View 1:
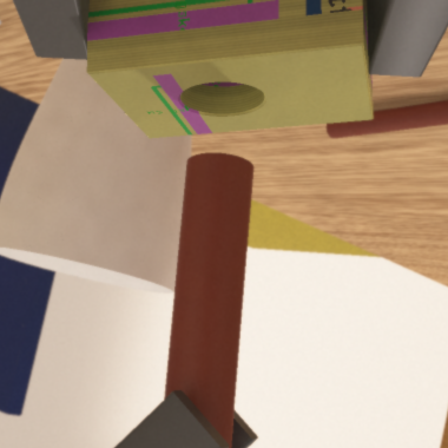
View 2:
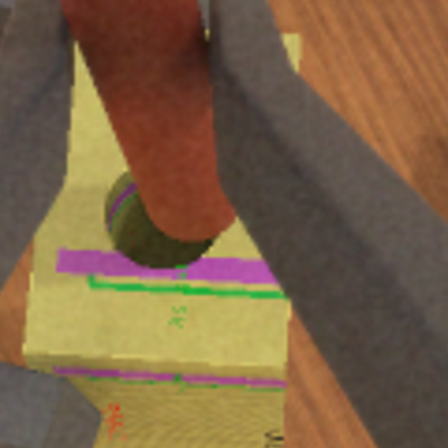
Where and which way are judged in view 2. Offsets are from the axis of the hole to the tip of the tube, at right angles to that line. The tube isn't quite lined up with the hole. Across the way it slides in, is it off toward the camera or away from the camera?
toward

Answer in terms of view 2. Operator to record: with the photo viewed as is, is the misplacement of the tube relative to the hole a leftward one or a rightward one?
Rightward

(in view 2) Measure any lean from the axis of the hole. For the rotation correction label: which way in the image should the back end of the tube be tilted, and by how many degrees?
Right, 5°

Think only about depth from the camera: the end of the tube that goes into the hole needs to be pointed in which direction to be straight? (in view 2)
Toward the camera

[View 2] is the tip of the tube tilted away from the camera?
yes
